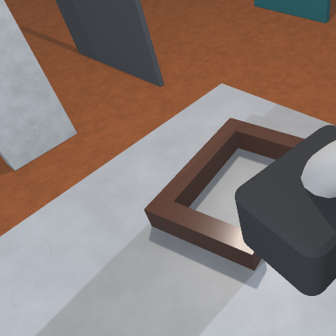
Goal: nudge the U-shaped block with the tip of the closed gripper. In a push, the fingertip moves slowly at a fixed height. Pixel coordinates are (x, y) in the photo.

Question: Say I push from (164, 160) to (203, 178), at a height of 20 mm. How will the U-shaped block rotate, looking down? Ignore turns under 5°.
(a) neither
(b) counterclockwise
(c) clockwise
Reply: b
